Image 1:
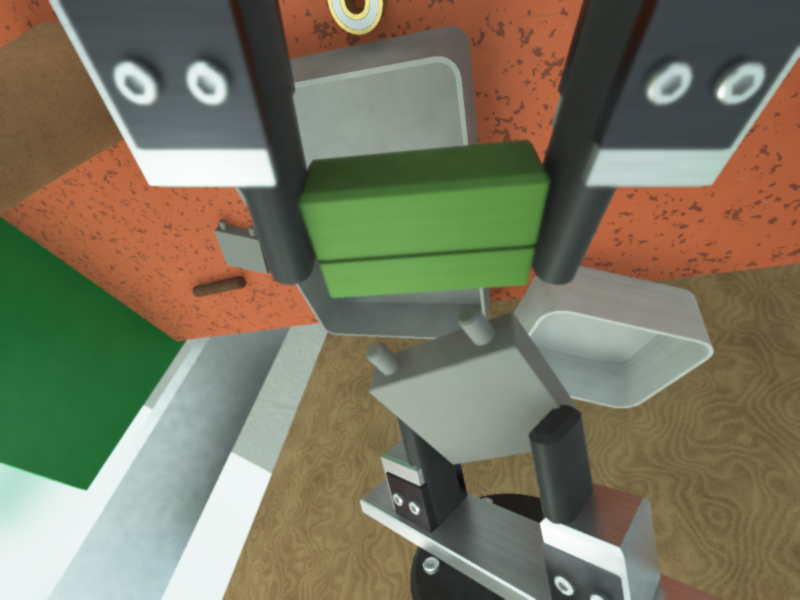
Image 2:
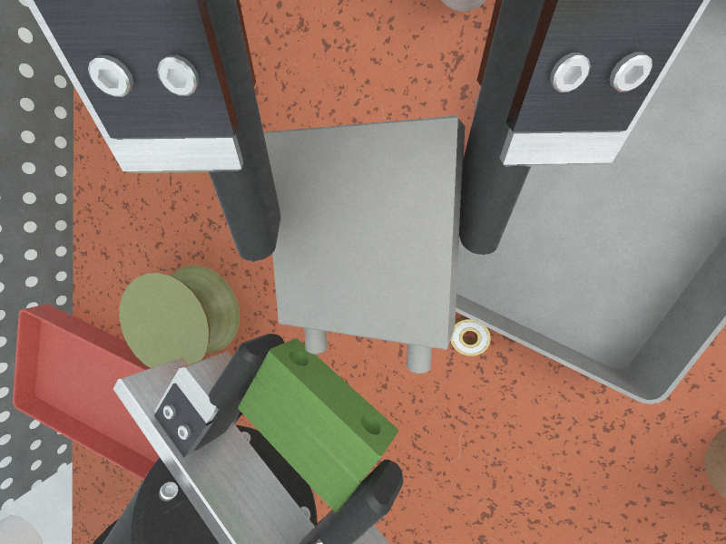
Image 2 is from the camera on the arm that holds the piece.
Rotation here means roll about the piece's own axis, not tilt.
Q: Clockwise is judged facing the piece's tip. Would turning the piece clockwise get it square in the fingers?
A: yes
